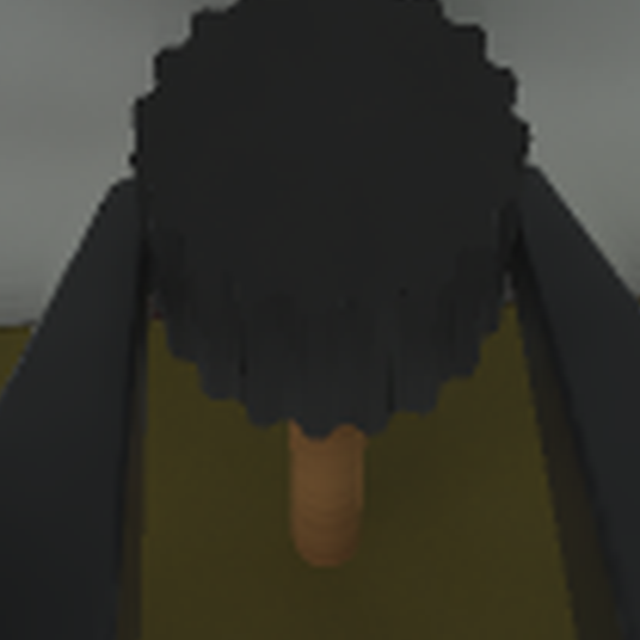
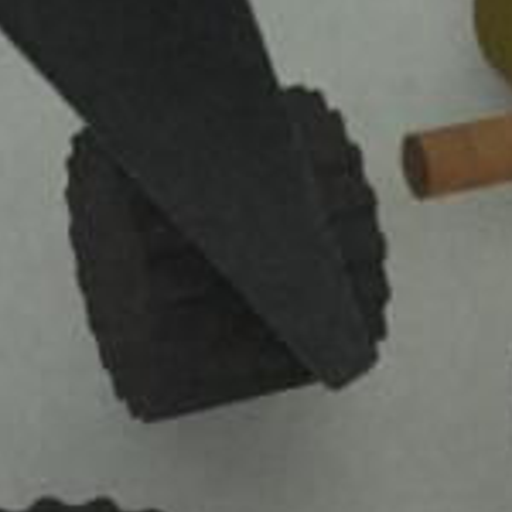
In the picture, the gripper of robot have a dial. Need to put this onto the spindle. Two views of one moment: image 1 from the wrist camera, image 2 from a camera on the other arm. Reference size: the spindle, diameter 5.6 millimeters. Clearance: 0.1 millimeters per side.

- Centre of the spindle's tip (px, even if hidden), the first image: (328, 380)
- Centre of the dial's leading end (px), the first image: (328, 275)
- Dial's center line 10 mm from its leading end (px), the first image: (329, 203)
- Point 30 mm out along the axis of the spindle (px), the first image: (330, 166)
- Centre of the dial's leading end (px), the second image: (328, 228)
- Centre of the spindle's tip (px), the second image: (415, 167)
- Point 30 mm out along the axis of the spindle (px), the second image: (63, 241)
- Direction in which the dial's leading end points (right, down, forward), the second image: [0.96, -0.22, 0.19]
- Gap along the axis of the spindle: 7.5 mm
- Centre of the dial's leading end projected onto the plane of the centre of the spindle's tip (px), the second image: (411, 210)
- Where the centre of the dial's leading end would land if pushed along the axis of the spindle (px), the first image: (328, 322)
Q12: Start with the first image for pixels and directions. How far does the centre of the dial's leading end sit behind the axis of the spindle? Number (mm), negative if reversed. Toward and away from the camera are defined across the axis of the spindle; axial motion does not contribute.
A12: 4.4
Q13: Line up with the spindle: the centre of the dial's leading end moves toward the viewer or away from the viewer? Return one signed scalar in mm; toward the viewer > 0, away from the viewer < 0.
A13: 4.4
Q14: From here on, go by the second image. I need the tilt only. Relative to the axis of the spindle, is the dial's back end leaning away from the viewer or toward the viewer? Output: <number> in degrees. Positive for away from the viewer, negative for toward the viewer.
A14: 0
